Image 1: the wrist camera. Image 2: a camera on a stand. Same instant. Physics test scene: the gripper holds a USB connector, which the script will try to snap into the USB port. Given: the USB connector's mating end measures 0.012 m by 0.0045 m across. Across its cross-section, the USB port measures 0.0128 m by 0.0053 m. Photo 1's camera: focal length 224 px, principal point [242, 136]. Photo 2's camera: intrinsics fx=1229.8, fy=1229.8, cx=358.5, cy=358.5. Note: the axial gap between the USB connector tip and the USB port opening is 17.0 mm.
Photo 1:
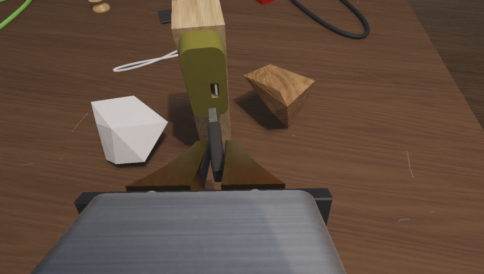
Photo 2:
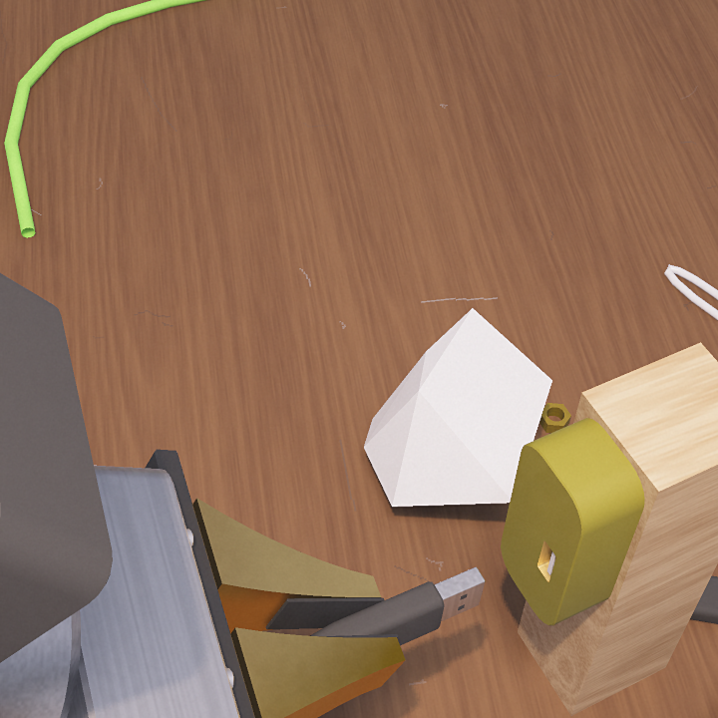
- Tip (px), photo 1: [212, 114]
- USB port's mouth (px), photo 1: [215, 90]
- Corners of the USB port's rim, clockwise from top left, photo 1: [209, 83], [218, 82], [219, 97], [212, 98]
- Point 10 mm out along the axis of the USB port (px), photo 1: [216, 101]
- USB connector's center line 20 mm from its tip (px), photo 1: [215, 139]
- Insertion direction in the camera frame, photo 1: [-0.17, -0.81, 0.56]
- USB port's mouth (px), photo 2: [546, 561]
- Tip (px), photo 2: [478, 585]
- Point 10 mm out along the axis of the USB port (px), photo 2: [511, 577]
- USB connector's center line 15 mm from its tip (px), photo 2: [424, 609]
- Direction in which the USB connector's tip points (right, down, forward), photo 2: [0.89, -0.32, 0.32]
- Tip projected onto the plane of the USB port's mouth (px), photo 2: [536, 558]
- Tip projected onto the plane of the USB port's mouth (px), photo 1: [210, 95]
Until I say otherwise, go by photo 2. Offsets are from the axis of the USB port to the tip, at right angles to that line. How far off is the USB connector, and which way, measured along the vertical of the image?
2 mm toward the top
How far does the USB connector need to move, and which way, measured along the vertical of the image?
2 mm toward the bottom
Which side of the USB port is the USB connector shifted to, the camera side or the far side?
The far side, 5 mm.
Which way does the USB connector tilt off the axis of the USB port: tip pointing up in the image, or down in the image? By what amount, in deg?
1 deg down
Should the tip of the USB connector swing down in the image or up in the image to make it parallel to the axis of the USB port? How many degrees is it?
1 deg up
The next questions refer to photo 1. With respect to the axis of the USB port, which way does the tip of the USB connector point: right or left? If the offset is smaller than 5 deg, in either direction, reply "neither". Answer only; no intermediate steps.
neither
